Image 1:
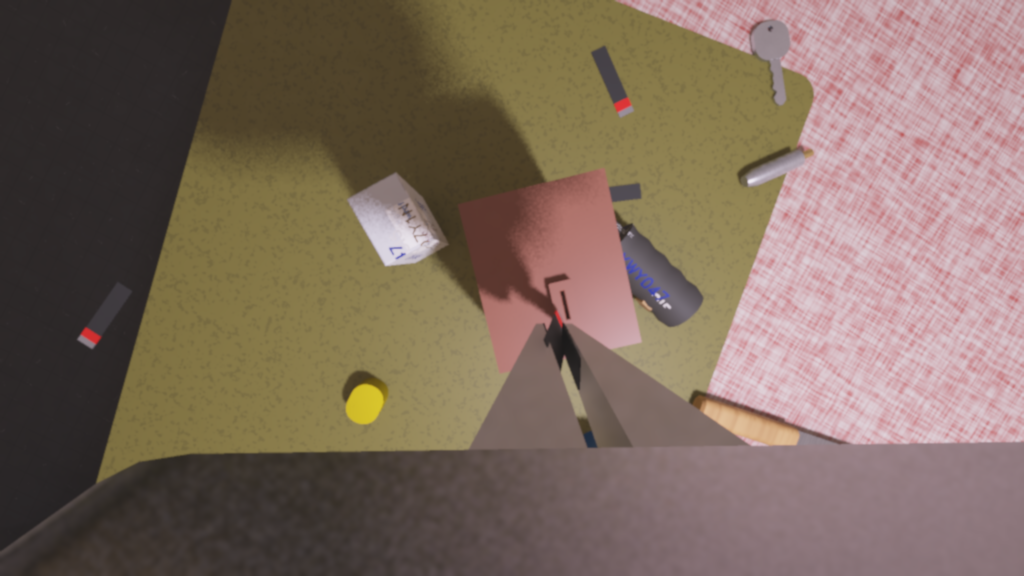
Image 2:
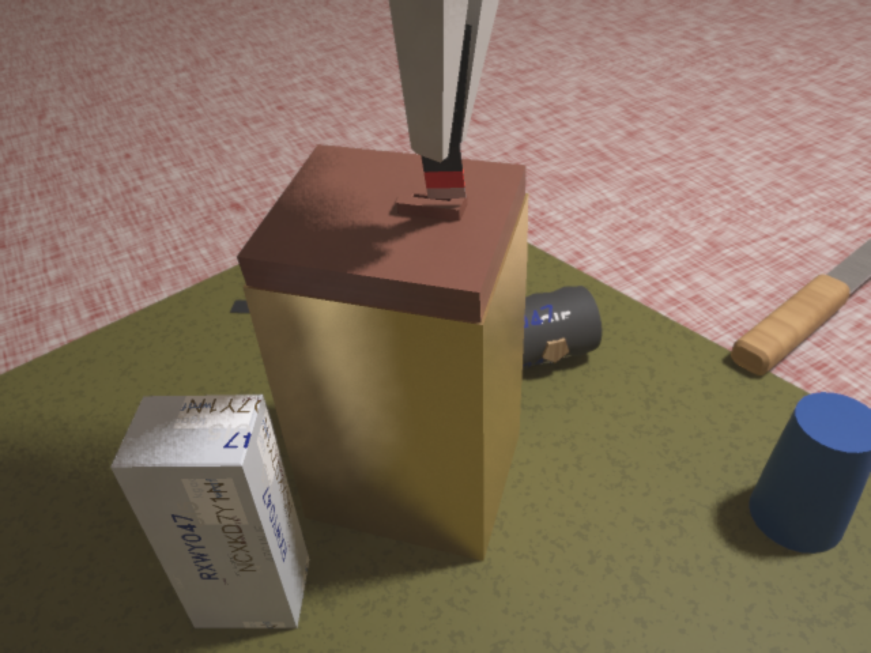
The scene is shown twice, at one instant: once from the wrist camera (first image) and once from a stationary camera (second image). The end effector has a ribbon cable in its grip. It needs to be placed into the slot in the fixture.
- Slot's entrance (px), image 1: (565,305)
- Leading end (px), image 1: (562,321)
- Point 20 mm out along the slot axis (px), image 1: (570,313)
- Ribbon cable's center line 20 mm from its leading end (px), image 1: (558,333)
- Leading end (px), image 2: (447,197)
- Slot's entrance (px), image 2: (431,197)
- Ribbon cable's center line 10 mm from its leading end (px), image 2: (443,171)
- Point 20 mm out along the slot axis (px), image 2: (425,136)
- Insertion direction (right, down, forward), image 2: [0.07, 0.69, 0.72]
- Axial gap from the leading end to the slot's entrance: 2.4 mm
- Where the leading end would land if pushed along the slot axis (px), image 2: (447,204)
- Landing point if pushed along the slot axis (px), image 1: (561,320)
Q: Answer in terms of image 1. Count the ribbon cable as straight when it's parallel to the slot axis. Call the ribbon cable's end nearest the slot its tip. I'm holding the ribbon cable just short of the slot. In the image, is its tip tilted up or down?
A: Up
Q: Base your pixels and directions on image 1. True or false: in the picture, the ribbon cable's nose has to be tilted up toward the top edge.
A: False
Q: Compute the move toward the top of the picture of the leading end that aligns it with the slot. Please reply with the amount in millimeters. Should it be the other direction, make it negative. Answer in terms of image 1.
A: 6.0
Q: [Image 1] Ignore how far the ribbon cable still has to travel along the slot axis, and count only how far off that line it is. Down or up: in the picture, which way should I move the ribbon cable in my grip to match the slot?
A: up
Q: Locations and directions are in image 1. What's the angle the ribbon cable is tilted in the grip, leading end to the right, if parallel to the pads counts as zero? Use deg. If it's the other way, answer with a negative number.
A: 11
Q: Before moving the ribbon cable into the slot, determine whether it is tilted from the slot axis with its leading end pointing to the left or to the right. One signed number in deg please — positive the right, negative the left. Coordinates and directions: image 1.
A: 8
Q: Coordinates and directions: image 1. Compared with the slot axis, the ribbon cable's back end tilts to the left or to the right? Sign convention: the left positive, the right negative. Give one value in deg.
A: 8
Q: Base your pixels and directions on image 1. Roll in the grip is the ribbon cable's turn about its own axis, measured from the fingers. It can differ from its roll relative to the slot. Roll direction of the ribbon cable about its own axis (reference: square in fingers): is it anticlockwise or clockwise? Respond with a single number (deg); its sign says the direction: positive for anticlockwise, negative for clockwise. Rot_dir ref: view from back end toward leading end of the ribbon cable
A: 24
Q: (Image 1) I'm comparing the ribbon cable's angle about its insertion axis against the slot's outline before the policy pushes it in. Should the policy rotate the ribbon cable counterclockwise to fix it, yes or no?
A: No.
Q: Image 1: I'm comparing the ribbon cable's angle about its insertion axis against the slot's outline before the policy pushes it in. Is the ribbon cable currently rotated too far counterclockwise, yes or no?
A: Yes.
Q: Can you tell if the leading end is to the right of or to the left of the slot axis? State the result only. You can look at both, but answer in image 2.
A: Right
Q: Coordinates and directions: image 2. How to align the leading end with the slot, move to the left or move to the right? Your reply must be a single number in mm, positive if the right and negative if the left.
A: -4.4
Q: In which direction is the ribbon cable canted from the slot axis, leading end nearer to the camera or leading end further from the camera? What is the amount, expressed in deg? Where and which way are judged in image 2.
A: 8° further
